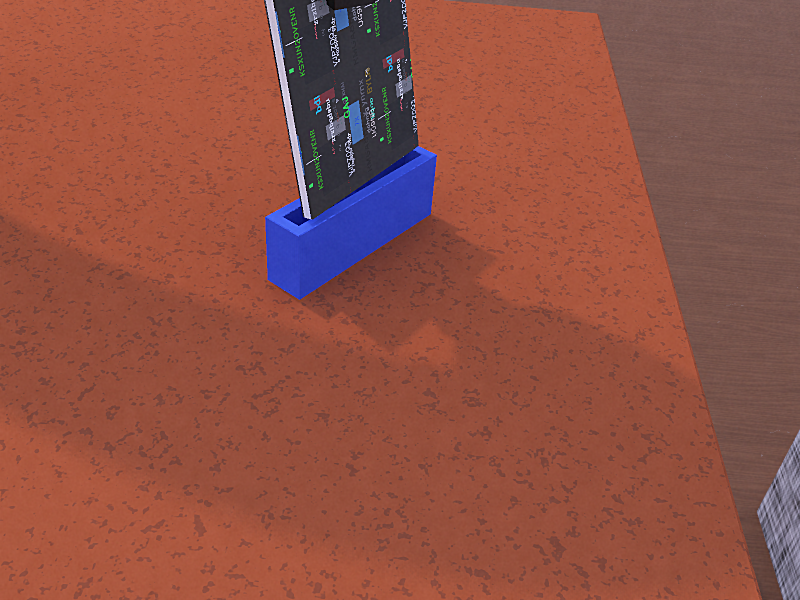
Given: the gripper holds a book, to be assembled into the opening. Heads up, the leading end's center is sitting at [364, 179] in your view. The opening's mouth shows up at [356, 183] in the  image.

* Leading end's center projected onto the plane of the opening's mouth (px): [364, 183]
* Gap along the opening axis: 2.2 mm
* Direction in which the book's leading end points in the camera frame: [0.10, 0.82, 0.56]
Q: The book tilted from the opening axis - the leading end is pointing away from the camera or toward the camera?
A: Toward
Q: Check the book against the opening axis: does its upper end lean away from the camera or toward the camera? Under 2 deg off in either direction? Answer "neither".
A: Away
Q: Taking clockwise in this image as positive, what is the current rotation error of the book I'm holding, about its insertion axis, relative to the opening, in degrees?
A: -4°
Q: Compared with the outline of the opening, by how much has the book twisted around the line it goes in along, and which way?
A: Anticlockwise, 4°.
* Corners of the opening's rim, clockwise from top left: [282, 216], [406, 146], [421, 154], [298, 225]
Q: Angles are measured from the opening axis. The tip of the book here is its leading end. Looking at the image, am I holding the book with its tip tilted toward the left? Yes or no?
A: No
